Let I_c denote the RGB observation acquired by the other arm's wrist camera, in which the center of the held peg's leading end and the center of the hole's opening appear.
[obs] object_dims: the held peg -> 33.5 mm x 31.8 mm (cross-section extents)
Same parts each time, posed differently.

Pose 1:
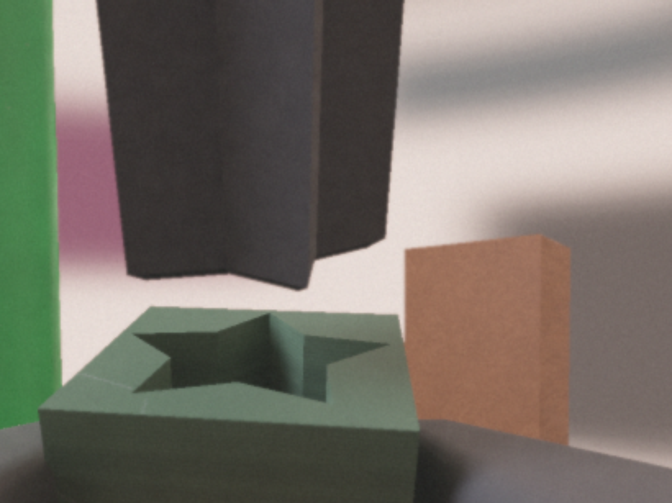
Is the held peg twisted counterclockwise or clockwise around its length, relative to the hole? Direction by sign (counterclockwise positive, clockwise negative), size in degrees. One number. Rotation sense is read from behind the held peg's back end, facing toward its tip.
-6
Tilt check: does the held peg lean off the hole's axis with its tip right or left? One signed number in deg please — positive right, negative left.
+1
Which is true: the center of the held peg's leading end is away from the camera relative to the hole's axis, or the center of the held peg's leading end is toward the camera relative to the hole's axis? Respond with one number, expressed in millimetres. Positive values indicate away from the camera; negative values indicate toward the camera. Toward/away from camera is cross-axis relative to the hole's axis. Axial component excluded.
+2.5
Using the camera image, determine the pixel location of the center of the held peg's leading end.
(248, 253)
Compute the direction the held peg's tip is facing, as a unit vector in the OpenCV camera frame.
[0.02, 0.88, 0.48]
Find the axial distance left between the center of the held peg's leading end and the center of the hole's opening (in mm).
12.6 mm

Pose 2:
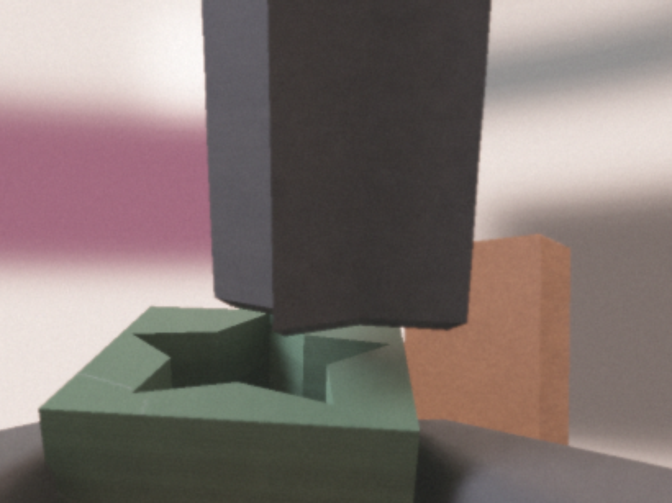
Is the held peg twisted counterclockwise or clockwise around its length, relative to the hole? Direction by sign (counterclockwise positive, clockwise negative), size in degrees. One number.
+11
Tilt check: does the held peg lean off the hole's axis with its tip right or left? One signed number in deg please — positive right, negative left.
+1
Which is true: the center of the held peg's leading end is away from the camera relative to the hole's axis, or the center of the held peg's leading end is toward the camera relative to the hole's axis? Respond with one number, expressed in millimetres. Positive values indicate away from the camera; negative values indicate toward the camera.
-0.1
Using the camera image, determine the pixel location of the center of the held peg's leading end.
(346, 310)
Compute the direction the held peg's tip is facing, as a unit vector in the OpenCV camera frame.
[0.03, 0.95, 0.31]
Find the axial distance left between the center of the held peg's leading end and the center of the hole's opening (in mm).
5.9 mm

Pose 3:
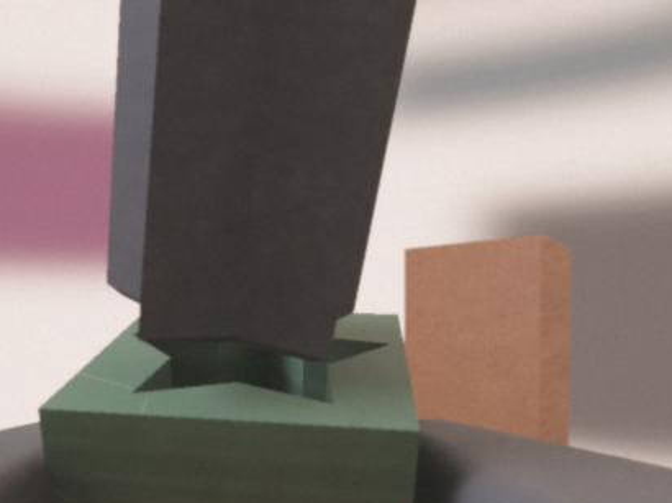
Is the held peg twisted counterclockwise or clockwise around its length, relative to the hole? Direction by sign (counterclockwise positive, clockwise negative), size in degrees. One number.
+11
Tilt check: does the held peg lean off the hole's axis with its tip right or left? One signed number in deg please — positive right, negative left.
-8
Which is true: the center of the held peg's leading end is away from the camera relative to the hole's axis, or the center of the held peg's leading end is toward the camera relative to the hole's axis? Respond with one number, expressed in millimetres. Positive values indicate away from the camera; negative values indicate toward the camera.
-0.9
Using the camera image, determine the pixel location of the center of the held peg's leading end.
(231, 319)
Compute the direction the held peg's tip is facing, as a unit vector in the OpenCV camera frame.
[-0.13, 0.91, 0.39]
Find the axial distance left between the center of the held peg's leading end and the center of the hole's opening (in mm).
4.8 mm

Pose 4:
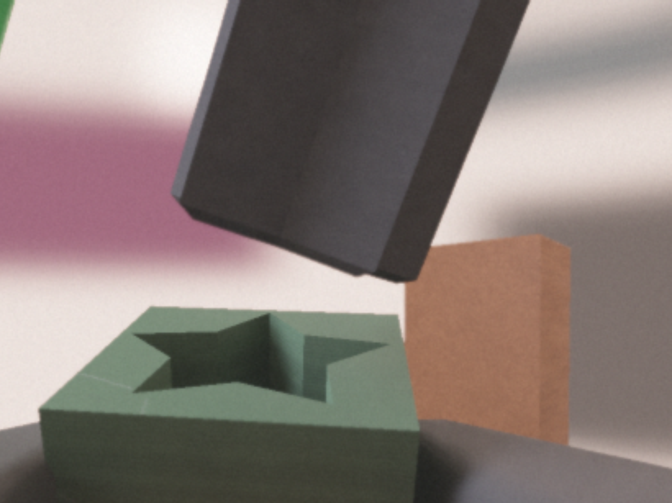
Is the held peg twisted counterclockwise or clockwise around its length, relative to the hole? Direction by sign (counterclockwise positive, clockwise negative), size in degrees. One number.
-1
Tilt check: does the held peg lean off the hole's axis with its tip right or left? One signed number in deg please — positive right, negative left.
-19
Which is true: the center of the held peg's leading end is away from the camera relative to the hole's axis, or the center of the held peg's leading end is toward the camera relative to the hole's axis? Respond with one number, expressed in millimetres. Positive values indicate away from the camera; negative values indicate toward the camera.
-2.2
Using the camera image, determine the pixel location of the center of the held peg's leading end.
(284, 246)
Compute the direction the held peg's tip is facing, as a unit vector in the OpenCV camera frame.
[-0.32, 0.91, 0.25]
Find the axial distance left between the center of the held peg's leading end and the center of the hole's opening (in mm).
14.2 mm

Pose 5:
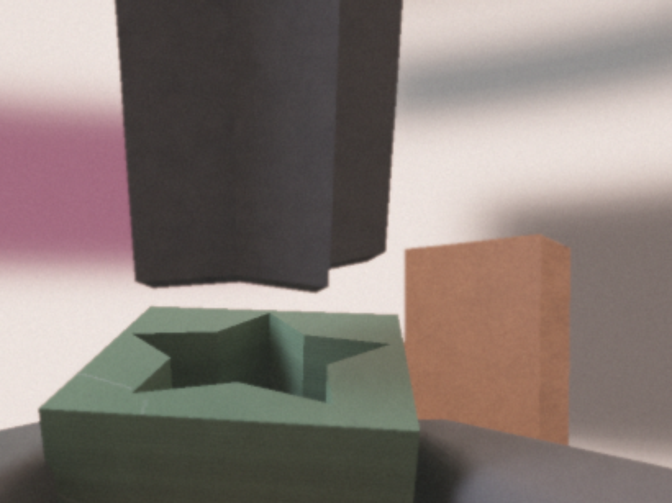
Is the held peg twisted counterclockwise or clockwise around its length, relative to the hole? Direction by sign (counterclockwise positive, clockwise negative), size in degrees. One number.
0
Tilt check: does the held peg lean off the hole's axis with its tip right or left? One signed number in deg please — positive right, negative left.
0
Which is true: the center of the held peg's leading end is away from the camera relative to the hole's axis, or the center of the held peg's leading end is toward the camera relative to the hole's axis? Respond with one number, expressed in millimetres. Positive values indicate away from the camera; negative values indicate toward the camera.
0.0
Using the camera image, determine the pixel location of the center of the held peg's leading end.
(250, 267)
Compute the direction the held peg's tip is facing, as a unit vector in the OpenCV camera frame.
[0.01, 0.93, 0.37]
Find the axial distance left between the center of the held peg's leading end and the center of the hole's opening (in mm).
11.3 mm

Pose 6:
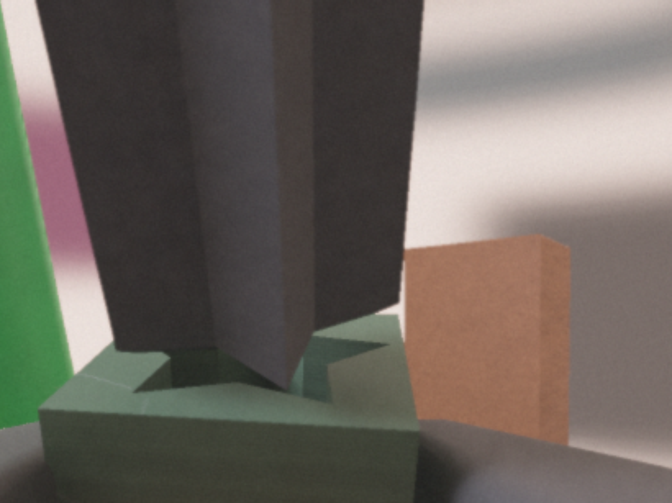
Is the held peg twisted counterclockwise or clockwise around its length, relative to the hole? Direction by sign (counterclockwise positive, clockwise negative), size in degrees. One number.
-16
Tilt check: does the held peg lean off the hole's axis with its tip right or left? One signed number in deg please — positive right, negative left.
+3
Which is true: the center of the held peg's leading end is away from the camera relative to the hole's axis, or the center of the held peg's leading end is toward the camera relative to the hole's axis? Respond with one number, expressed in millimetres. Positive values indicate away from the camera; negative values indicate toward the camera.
-3.7
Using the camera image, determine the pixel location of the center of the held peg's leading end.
(252, 311)
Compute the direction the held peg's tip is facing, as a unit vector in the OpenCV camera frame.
[0.07, 0.79, 0.61]
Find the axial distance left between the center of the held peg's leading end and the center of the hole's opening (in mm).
6.6 mm

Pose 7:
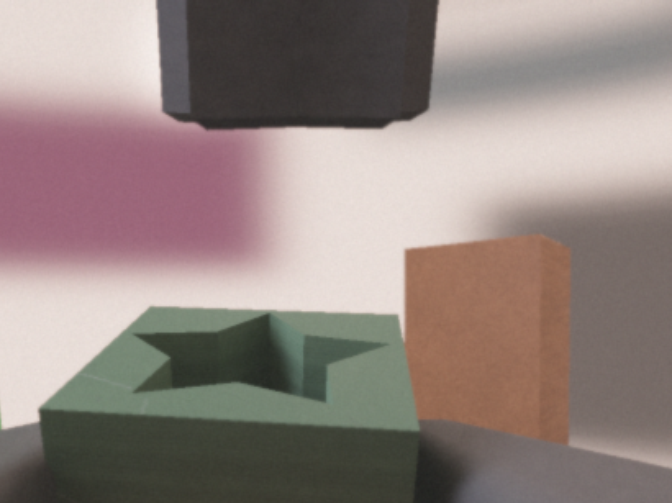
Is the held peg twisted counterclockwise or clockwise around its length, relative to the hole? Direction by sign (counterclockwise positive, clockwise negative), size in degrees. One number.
+6
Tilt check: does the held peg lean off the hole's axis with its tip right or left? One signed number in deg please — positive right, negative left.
0
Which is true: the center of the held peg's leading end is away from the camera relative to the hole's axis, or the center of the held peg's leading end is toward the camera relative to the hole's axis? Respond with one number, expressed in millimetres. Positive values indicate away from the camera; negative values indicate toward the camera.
+2.7
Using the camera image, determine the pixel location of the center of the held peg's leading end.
(293, 123)
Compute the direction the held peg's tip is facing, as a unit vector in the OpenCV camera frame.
[0.01, 0.91, 0.41]
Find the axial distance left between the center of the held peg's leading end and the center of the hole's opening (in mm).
27.9 mm

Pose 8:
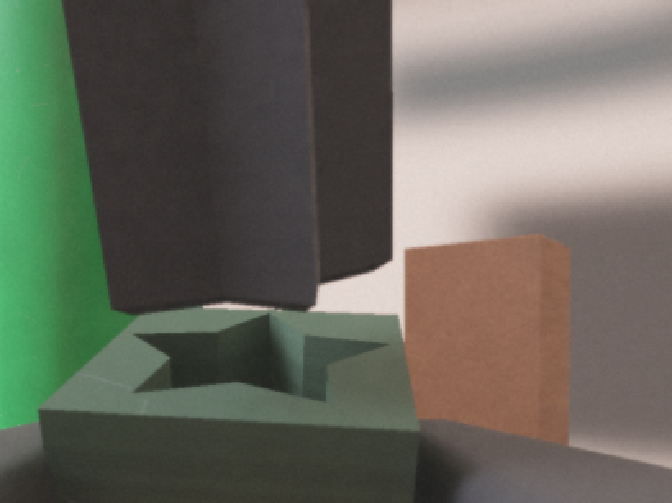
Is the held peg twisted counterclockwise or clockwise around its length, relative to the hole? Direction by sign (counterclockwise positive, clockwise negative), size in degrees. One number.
-4
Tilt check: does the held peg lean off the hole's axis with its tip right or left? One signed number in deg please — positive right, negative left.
+4
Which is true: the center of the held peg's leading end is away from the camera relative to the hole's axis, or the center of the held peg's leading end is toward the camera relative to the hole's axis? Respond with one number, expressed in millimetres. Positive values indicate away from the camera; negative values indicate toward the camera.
-6.5
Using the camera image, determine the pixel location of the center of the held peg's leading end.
(244, 284)
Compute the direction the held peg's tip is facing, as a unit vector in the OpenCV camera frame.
[0.08, 0.93, 0.36]
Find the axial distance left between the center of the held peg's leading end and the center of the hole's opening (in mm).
10.6 mm
